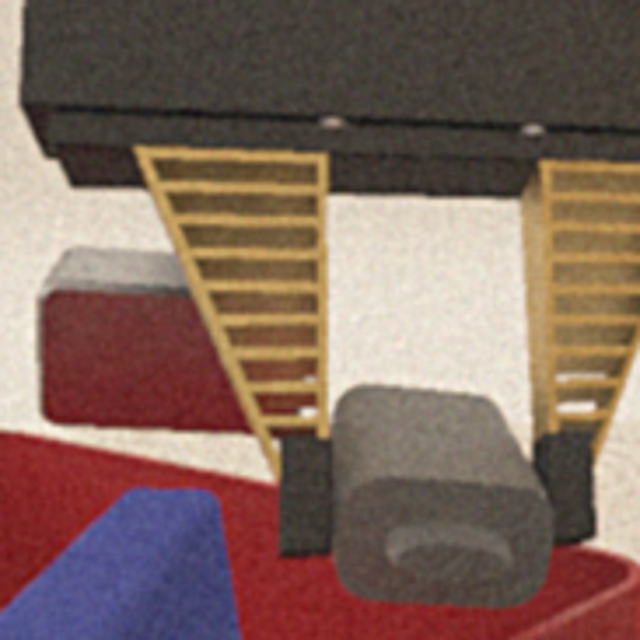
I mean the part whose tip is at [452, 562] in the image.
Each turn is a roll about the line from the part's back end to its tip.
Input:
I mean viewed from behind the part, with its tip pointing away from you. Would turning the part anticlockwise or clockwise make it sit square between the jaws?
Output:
clockwise
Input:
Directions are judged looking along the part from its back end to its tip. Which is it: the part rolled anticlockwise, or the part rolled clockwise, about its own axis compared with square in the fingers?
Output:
anticlockwise
